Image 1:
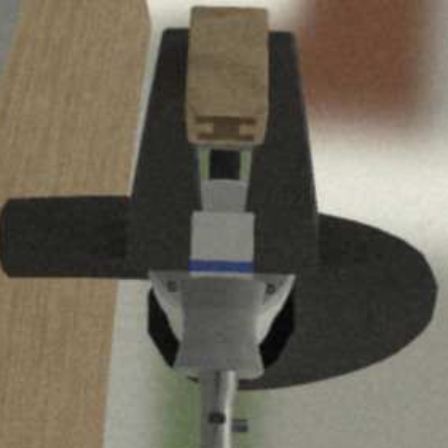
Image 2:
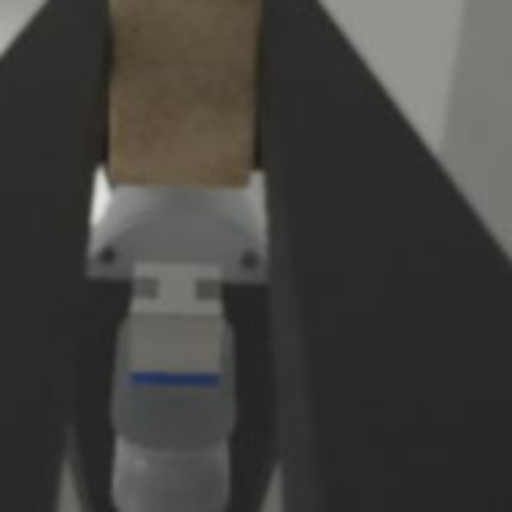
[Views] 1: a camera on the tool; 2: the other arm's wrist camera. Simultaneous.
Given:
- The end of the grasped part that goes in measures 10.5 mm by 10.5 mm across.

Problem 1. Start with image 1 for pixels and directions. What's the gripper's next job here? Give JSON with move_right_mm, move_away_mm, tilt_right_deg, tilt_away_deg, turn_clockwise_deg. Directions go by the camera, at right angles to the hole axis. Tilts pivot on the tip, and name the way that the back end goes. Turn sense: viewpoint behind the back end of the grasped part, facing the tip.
{"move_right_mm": 0.0, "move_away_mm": 0.0, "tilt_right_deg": 0, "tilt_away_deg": 0, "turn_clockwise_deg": 0}

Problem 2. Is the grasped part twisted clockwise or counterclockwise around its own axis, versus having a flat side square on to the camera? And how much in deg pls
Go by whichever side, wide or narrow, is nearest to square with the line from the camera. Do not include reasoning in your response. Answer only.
0°
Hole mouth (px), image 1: (225, 128)
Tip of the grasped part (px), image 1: (223, 220)
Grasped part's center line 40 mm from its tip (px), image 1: (216, 442)
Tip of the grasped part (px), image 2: (177, 288)
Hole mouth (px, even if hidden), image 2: (181, 154)
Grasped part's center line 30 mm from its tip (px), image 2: (171, 461)
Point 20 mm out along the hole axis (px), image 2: (176, 297)
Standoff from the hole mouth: 19 mm
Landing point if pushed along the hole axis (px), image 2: (181, 154)
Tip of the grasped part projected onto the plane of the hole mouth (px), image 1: (225, 128)
